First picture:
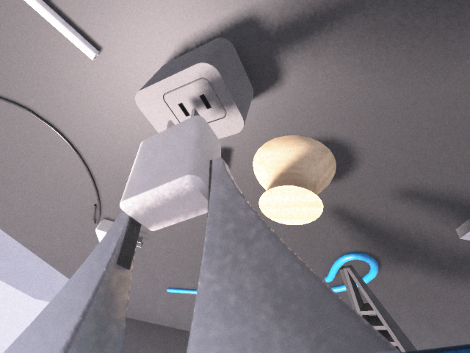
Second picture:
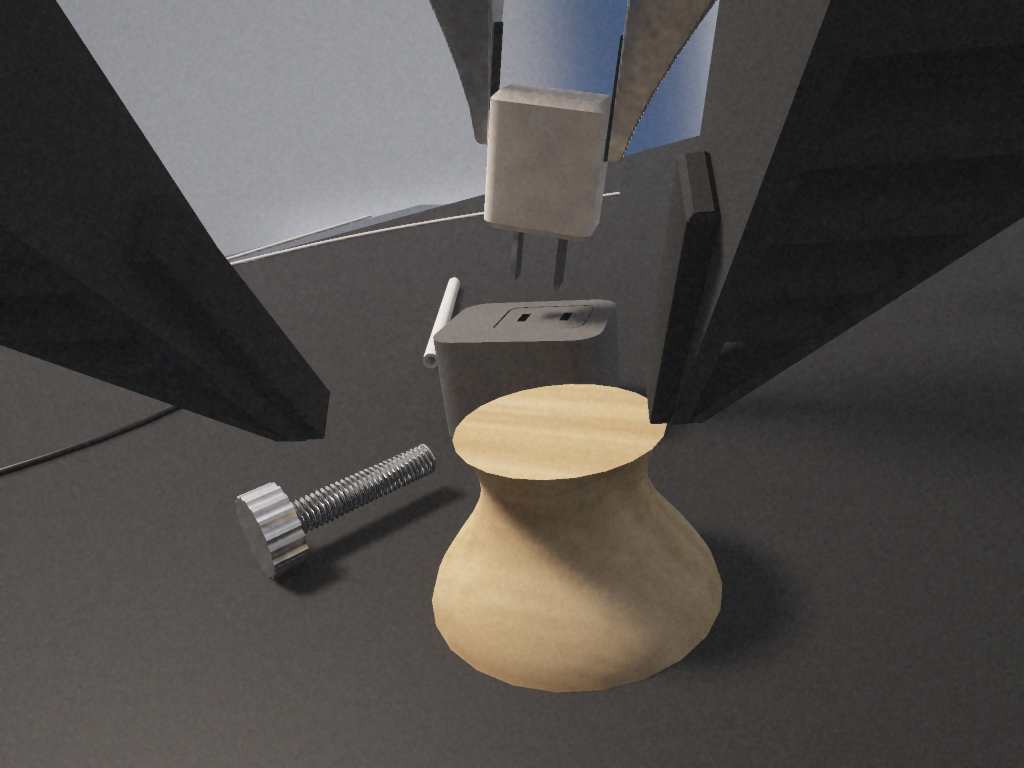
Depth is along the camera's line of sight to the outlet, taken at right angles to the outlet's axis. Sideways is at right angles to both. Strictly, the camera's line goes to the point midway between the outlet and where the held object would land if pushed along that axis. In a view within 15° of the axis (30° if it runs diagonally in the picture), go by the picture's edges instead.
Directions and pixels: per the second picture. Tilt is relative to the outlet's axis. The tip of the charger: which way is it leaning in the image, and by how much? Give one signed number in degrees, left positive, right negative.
11°

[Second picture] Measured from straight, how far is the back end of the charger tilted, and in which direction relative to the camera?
9°, toward the camera

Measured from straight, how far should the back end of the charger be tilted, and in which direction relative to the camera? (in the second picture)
9°, away from the camera

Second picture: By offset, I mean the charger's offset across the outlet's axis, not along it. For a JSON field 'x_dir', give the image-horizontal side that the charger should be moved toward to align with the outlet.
right

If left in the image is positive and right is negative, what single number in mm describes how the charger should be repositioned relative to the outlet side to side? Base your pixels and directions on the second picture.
-1.4 mm

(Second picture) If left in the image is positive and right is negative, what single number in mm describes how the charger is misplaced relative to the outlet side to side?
+1.4 mm
